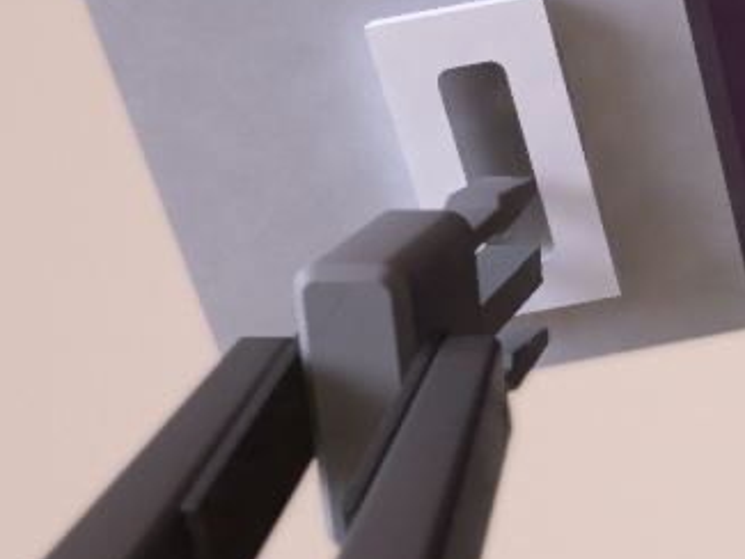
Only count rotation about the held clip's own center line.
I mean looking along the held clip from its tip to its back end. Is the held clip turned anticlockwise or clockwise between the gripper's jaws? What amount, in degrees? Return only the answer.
0.2° anticlockwise

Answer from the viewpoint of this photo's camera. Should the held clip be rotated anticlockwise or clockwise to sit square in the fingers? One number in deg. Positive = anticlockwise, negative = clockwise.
0.2

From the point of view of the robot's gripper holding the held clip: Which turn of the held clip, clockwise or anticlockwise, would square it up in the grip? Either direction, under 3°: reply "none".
none
